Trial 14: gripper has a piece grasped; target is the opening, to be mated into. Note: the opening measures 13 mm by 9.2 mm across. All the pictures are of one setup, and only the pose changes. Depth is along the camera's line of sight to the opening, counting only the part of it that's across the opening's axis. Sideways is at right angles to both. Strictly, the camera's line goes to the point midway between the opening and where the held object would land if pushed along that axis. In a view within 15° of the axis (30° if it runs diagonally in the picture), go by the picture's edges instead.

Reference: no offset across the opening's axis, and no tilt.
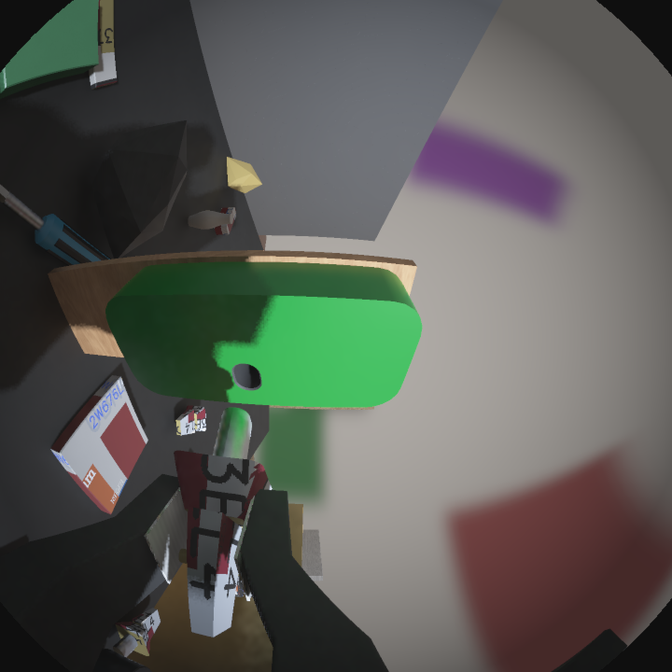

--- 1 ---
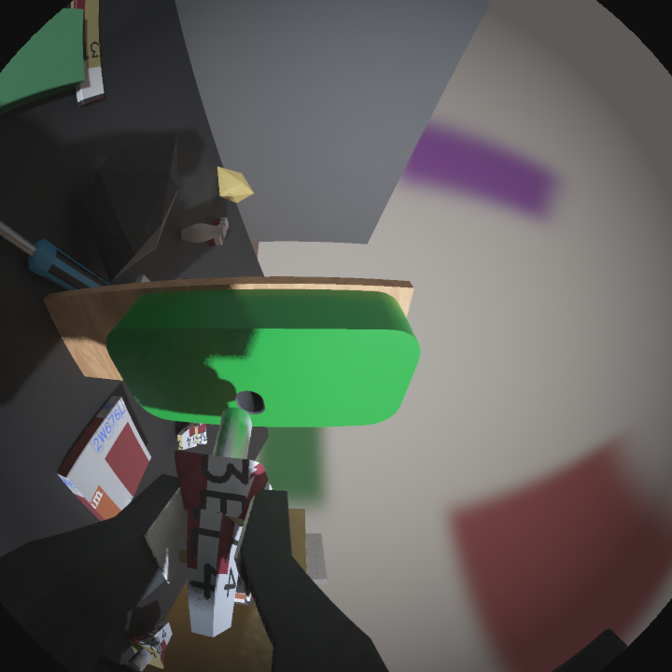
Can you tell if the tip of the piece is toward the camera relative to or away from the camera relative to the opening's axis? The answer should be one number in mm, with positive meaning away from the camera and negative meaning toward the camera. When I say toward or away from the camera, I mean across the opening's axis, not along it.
-7.0
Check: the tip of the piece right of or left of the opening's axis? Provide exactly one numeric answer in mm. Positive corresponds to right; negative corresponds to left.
-3.3
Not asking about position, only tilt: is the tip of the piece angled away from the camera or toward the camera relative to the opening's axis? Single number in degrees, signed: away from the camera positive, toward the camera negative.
-1.2
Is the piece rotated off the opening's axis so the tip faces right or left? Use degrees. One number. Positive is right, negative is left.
1.7
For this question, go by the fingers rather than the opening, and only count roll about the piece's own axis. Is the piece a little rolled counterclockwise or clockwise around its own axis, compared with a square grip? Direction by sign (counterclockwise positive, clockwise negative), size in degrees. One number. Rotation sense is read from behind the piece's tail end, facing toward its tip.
0.0
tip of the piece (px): (237, 418)
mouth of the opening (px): (250, 403)
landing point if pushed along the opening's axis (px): (243, 389)

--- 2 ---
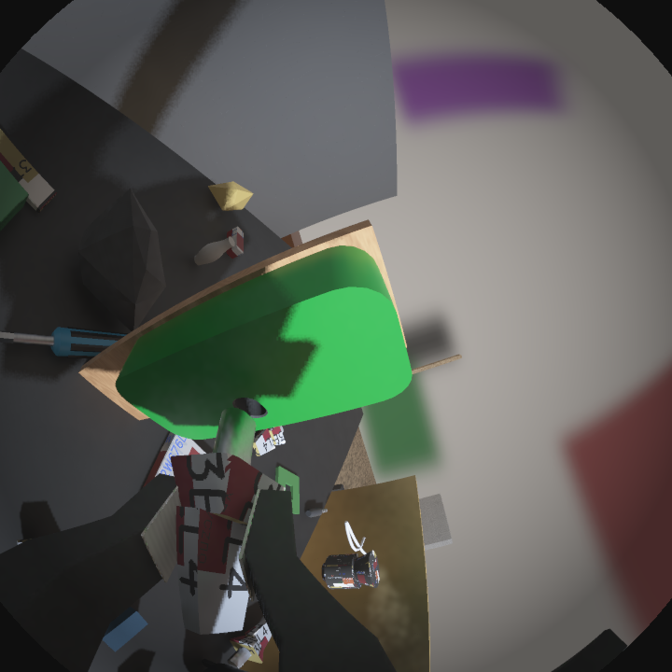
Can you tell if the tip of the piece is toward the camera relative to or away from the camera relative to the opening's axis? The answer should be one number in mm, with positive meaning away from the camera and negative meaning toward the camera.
-7.9
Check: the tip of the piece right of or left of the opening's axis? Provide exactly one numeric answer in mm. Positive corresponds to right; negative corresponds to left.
-3.1
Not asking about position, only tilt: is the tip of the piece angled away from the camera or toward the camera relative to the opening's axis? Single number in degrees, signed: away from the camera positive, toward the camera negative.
3.4
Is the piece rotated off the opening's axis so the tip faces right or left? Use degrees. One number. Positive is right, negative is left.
2.6
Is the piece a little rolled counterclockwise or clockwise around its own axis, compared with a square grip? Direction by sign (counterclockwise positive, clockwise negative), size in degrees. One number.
24.3
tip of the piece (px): (239, 418)
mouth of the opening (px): (250, 408)
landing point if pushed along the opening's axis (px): (243, 395)

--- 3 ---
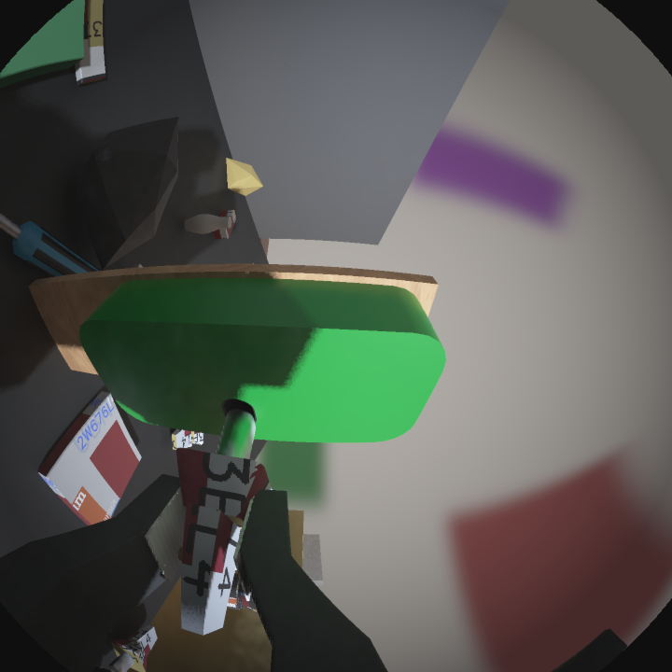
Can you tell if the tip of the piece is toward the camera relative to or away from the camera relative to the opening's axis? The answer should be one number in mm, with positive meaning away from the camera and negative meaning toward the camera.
3.2
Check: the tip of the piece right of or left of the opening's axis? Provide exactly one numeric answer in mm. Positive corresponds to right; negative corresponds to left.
1.3
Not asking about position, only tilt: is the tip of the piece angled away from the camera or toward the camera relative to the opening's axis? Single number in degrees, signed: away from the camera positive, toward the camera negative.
1.2
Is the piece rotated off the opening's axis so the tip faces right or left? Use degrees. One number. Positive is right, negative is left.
2.3
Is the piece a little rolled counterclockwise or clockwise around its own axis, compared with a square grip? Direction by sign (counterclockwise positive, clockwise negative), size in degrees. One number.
-0.1
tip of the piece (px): (241, 420)
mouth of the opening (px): (239, 413)
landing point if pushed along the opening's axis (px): (242, 419)

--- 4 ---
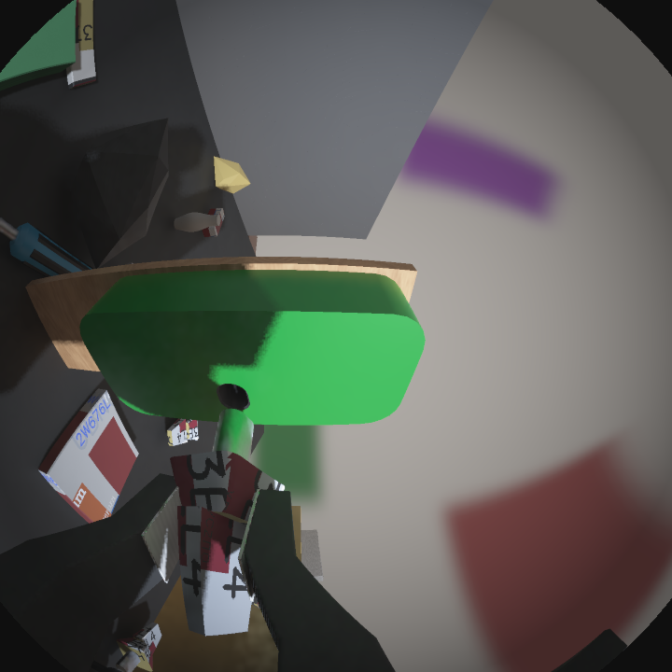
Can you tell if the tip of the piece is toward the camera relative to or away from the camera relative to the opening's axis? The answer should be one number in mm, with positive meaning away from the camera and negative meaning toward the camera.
2.0
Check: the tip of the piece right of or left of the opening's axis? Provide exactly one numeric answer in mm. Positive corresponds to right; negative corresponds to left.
2.5
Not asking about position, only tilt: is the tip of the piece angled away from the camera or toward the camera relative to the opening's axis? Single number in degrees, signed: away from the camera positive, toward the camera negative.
1.9
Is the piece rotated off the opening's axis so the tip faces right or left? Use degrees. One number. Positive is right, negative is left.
0.4
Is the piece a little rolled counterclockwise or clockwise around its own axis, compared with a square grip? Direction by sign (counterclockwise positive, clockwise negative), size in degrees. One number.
24.3
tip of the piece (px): (237, 419)
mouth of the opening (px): (233, 397)
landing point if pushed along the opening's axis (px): (240, 402)
